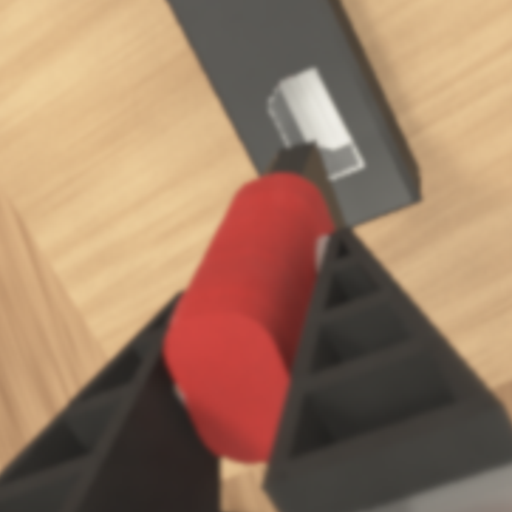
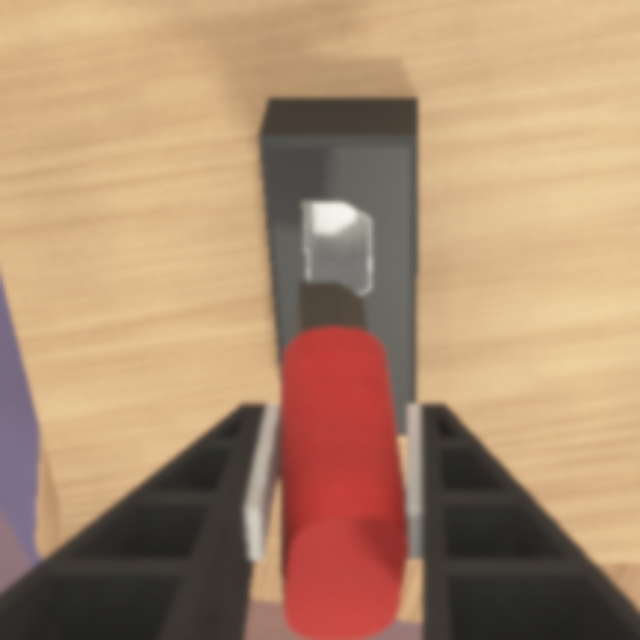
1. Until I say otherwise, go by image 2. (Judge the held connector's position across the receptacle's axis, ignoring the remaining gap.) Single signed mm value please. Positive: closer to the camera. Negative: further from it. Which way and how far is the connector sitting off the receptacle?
2
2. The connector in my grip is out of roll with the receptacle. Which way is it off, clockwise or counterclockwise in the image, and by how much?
Clockwise, by 6.5°.
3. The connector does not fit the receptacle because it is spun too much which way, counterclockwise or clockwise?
clockwise
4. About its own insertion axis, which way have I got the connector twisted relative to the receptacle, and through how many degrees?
Clockwise, through 6.5 degrees.
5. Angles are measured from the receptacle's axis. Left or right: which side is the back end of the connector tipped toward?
Right
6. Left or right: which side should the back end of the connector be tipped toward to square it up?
Left
